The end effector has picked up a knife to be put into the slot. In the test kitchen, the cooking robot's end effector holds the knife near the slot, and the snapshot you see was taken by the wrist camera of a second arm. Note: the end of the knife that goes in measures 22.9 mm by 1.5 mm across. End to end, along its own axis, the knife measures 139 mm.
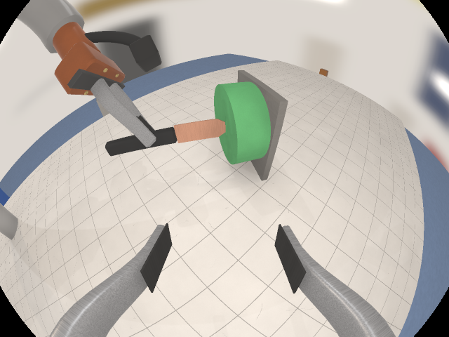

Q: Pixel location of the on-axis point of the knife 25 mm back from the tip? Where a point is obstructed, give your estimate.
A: (202, 130)
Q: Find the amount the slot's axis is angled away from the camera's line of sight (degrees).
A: 77
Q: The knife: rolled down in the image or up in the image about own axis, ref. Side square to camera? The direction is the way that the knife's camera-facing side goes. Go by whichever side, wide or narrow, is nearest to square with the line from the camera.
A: down
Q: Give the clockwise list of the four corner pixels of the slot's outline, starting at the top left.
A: (225, 115), (226, 117), (226, 137), (225, 135)
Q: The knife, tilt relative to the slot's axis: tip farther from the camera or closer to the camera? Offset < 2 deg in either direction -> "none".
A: closer
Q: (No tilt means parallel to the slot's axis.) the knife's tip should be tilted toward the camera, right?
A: no
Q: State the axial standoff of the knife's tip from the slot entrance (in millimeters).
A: 0
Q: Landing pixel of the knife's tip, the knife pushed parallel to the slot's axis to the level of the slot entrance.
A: (225, 127)
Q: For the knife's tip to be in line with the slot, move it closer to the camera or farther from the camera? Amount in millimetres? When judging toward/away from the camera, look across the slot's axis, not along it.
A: Hard to tell from this view: probably between 10 mm closer and 9 mm farther. I'd look again from closer, or from another side.
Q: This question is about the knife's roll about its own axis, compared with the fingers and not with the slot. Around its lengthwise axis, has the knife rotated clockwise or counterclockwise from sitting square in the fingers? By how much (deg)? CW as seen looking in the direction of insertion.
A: 24 deg clockwise
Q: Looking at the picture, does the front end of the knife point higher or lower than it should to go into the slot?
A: lower
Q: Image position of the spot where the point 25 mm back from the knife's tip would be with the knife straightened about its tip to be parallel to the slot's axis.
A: (202, 131)
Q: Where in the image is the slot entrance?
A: (226, 127)
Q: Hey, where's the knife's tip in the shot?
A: (225, 127)
